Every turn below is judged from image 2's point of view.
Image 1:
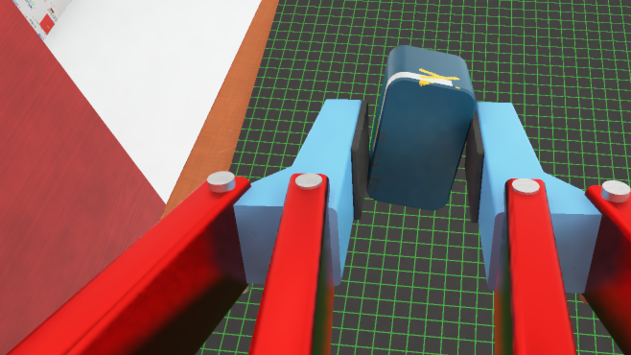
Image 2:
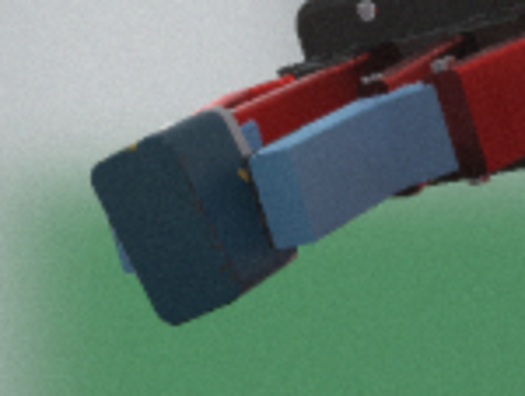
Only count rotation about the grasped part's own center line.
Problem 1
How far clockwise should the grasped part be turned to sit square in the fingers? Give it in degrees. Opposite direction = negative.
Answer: 12
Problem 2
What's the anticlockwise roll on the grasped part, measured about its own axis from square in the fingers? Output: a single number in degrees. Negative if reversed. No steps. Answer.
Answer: 12
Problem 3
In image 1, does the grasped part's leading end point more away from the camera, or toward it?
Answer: away
